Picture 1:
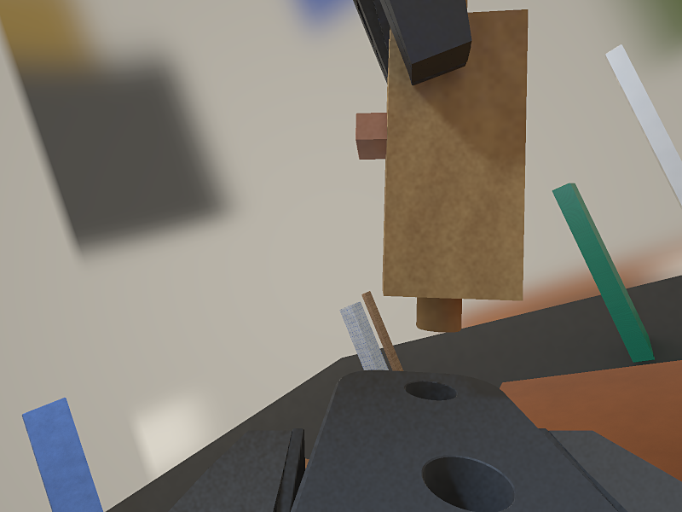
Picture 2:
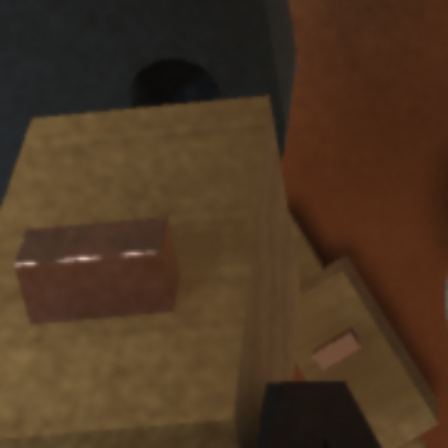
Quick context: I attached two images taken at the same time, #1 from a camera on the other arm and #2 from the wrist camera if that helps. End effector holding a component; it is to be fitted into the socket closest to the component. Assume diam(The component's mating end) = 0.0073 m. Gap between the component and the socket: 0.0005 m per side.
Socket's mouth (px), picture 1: [430, 389]
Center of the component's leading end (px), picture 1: [438, 328]
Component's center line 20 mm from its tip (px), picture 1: [441, 209]
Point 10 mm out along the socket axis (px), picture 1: [431, 329]
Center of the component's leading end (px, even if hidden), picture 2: [176, 166]
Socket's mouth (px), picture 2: [175, 98]
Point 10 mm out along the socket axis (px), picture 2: [161, 155]
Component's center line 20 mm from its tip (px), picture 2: [150, 302]
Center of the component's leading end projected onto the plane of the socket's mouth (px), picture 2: [190, 109]
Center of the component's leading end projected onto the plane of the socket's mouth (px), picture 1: [437, 387]

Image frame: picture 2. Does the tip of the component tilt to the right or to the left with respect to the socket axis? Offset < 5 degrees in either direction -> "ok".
ok

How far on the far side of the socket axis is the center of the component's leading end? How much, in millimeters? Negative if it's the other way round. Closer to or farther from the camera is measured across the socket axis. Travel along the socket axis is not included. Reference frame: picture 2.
1

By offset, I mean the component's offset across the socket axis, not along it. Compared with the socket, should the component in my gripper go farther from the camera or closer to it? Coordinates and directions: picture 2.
It should go closer to the camera.
